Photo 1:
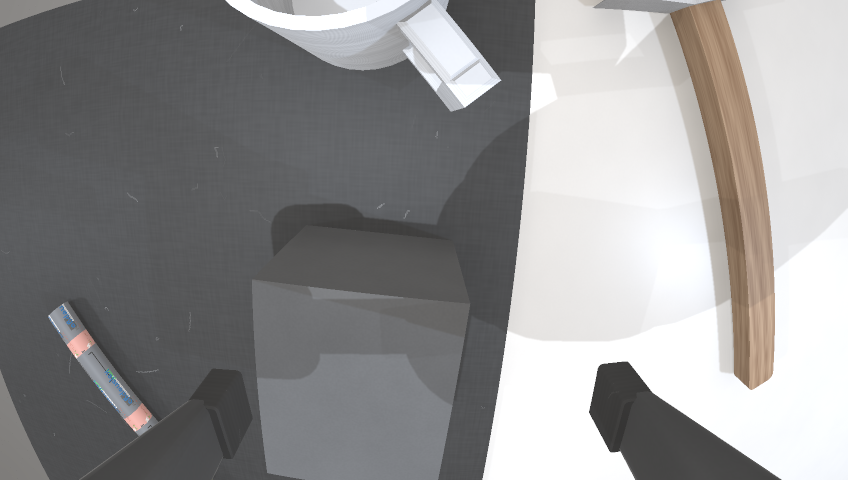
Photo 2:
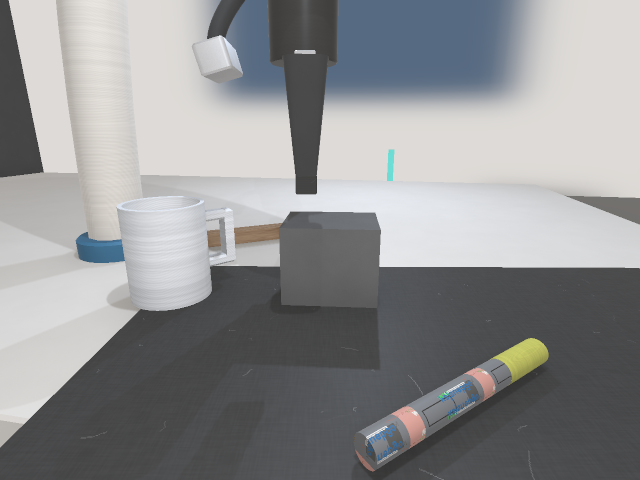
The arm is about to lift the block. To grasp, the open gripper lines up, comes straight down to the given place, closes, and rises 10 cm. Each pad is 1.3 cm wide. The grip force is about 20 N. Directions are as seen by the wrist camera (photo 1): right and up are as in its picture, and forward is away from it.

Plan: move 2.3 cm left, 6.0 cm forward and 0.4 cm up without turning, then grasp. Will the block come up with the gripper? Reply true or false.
true

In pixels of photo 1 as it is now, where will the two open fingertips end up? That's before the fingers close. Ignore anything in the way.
(251, 329) and (476, 329)

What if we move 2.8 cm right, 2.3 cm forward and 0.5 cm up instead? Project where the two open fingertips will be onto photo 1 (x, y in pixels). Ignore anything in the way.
(364, 359) and (646, 344)

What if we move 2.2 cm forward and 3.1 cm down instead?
(283, 462) and (558, 457)

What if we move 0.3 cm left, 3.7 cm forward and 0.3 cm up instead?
(282, 351) and (545, 347)

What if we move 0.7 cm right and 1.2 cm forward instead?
(285, 384) and (599, 375)

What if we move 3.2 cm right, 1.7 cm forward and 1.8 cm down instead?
(380, 439) and (659, 415)

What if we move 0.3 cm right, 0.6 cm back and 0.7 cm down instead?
(252, 433) and (609, 424)

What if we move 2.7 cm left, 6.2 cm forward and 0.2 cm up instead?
(245, 334) and (467, 334)

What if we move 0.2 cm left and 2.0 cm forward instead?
(265, 373) and (561, 369)
